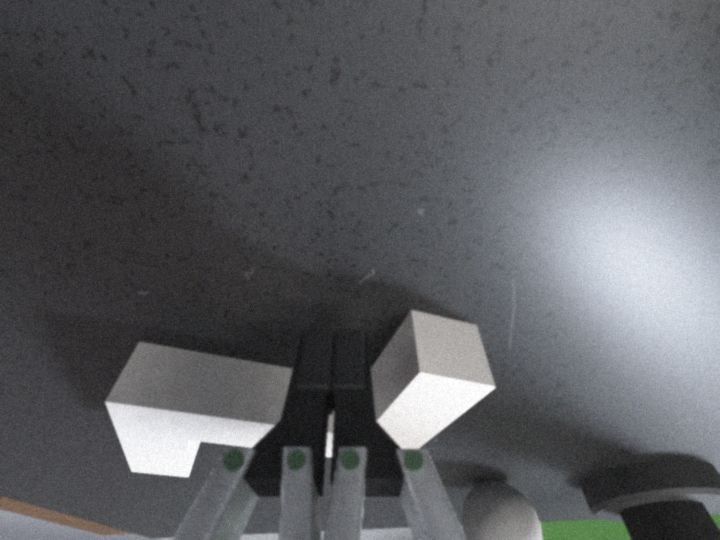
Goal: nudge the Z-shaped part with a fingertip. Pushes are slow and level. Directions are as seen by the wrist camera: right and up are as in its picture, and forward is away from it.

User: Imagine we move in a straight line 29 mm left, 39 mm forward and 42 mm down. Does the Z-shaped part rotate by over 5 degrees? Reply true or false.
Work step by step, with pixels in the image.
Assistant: The push goes from (335, 345) to (278, 416).
In the image, it goes mostly down.
The center of mass is at (279, 408).
The push's line passes through the center of mass.
Pushing down, through the center of mass, slides it with almost no turn.
Answer: false

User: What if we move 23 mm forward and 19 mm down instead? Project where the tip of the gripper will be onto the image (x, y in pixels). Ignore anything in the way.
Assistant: (339, 379)

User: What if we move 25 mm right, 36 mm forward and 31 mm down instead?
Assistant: (397, 396)

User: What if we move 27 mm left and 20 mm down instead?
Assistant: (257, 405)
